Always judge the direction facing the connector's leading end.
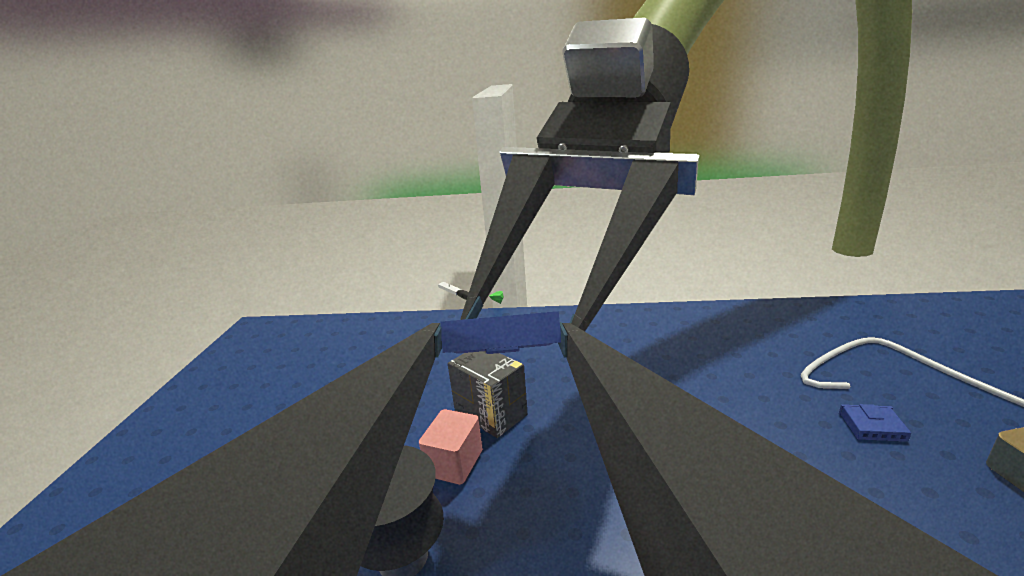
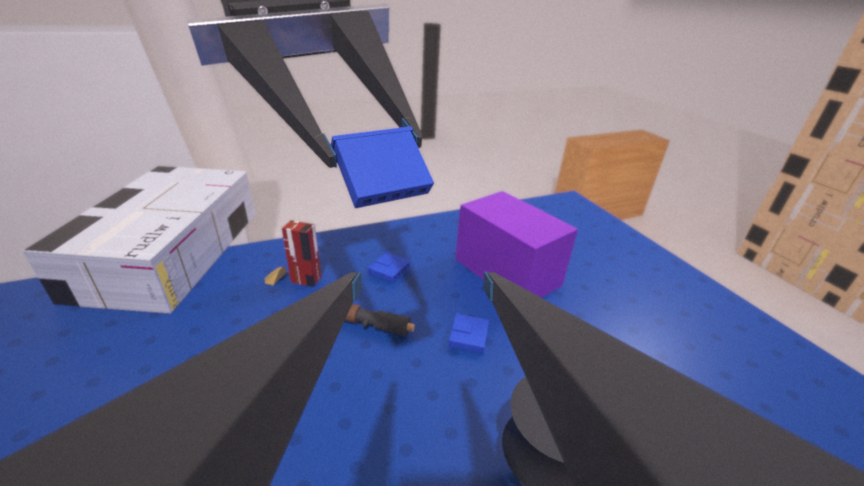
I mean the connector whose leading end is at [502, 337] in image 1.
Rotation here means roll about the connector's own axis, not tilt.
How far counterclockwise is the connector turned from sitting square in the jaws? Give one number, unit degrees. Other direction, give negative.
-5
